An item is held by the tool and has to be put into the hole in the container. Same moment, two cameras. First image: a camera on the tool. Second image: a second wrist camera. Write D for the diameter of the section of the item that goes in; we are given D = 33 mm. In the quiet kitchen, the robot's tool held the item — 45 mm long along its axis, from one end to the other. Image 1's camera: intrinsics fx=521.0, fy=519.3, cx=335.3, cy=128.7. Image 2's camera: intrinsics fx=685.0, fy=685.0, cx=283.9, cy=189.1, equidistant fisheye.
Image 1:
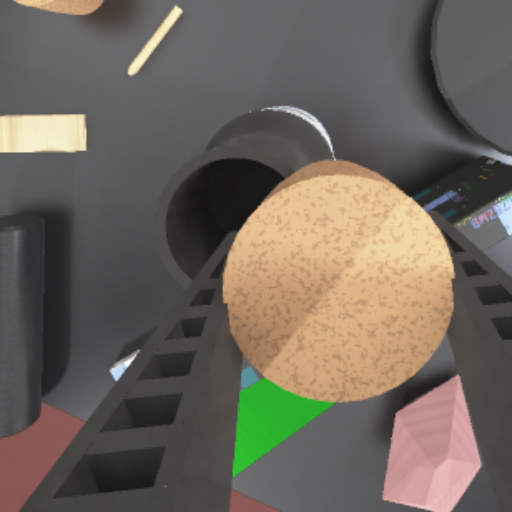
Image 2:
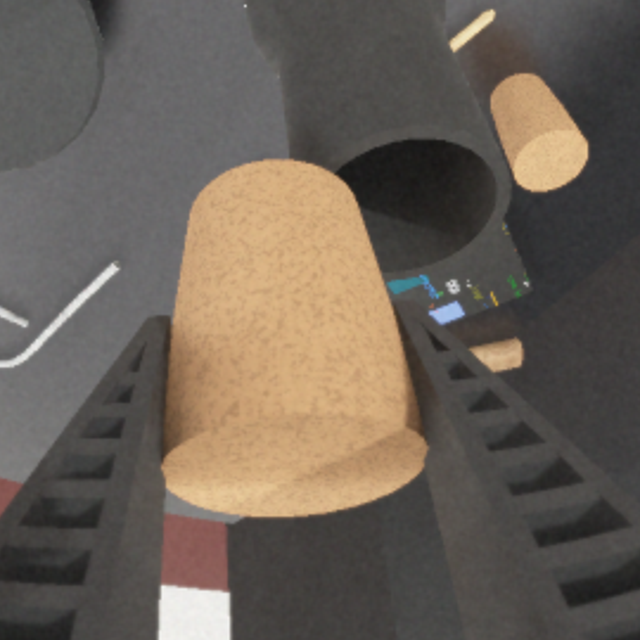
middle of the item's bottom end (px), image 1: [333, 219]
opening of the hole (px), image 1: [235, 227]
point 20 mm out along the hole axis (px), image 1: [219, 251]
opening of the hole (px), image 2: [406, 211]
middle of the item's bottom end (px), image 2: [274, 223]
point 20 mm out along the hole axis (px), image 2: [430, 303]
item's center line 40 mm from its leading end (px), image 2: [292, 438]
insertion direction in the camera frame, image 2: [-0.07, -0.69, 0.72]
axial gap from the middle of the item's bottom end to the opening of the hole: 1 mm
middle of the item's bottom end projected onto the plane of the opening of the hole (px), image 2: [273, 218]
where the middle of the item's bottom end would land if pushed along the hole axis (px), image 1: [332, 218]
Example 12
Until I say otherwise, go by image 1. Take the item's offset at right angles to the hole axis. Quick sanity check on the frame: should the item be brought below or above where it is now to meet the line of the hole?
Below
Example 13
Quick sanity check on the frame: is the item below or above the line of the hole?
Above
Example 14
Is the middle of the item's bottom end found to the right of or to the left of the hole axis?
right
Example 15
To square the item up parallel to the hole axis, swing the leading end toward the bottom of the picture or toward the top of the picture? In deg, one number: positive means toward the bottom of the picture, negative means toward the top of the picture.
0.0
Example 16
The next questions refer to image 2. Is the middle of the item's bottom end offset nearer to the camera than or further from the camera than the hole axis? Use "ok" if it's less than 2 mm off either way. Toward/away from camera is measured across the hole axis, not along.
nearer
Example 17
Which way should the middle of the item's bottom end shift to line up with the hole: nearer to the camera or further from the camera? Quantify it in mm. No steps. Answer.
further, 4 mm
